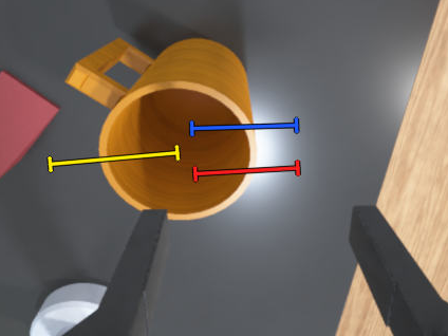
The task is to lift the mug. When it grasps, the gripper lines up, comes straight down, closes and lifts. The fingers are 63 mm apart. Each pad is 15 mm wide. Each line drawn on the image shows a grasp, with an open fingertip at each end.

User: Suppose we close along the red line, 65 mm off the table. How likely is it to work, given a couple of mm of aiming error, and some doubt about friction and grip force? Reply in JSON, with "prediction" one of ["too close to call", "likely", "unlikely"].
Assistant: {"prediction": "unlikely"}
